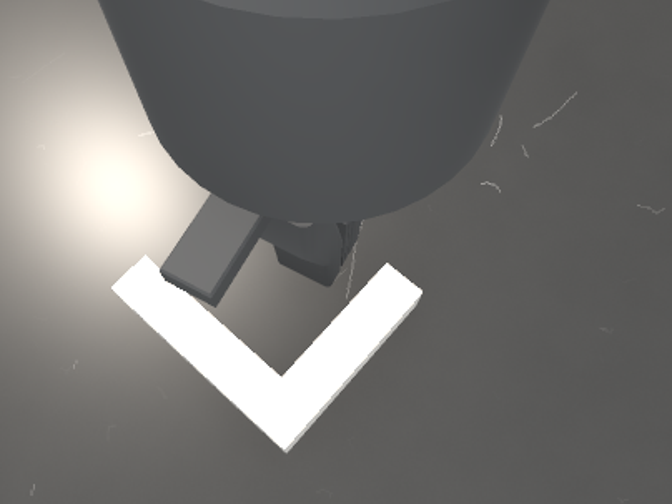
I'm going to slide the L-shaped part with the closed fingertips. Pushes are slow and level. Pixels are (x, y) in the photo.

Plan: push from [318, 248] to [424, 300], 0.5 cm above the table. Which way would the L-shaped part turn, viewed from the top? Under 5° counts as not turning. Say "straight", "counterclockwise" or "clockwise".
clockwise
